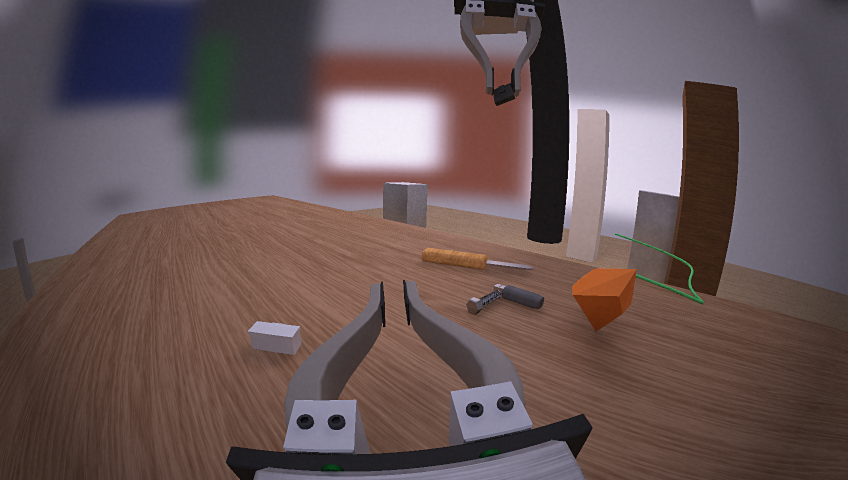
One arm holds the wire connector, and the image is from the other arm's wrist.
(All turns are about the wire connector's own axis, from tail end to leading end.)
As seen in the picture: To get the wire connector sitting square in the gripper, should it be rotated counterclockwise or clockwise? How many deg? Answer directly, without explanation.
30° clockwise
